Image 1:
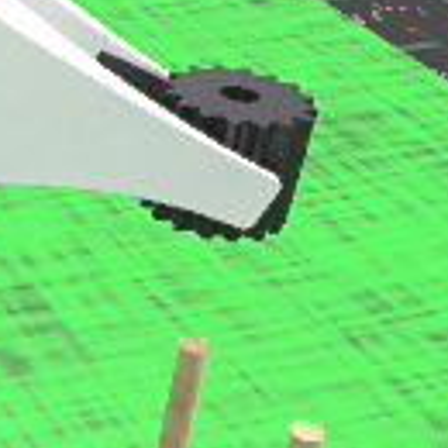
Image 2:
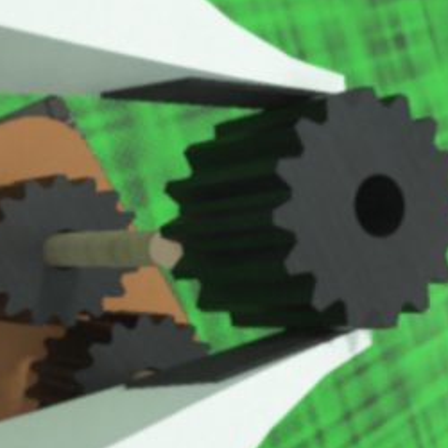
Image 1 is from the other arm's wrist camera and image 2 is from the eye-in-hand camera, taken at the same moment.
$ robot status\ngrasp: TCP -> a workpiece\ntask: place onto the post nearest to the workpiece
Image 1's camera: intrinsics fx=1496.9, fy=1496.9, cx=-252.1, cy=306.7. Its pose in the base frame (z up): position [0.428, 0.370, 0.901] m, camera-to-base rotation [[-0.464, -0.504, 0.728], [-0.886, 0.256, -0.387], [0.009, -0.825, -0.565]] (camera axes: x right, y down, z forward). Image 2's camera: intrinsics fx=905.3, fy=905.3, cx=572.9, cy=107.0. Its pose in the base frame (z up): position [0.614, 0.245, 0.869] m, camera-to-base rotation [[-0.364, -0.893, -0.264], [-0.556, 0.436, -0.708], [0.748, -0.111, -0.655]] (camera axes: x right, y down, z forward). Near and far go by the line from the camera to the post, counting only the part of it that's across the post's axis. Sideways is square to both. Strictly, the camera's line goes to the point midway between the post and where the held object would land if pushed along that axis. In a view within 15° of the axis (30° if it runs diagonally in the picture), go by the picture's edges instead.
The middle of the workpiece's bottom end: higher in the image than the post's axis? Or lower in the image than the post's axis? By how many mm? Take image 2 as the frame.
higher, 3 mm

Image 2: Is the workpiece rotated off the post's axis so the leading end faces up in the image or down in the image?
down

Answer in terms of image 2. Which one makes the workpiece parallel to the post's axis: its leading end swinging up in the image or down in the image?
up

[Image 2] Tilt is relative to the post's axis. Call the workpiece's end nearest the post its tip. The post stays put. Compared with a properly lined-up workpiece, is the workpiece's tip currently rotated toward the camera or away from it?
The tip is rotated 2.6° toward the camera.

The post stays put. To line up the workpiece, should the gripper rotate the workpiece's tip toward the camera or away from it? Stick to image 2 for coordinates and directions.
Rotate the tip 2.6° away from the camera.

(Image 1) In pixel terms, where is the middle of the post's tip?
(194, 344)

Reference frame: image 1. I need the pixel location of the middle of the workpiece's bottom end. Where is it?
(211, 207)

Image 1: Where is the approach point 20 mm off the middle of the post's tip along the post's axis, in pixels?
(214, 250)

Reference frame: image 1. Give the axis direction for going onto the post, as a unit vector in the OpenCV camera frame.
[-0.01, 0.82, 0.57]

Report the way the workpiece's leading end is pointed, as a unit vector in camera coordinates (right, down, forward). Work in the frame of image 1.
[-0.06, 0.84, 0.53]

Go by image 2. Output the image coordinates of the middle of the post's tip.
(169, 247)

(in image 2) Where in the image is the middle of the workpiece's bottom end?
(264, 220)

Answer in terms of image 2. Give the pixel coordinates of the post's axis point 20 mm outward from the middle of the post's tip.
(243, 246)

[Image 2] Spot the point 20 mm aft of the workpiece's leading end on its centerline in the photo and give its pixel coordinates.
(373, 206)

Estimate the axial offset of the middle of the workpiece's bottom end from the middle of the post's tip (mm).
27 mm

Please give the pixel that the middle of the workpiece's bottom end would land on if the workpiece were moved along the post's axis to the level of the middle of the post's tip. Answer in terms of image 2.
(160, 225)

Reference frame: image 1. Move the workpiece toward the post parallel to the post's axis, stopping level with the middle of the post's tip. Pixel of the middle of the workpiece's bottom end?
(184, 334)

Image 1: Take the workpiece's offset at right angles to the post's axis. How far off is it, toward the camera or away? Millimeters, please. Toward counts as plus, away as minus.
-2 mm
